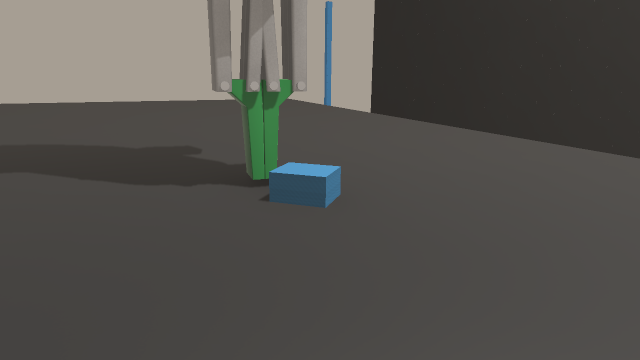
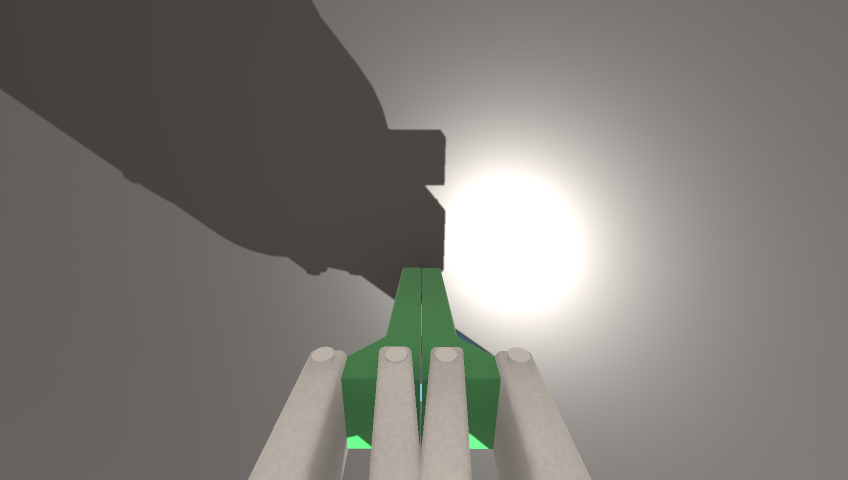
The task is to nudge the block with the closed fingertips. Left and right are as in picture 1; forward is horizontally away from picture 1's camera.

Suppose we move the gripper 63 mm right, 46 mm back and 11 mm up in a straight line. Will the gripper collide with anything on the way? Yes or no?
Yes
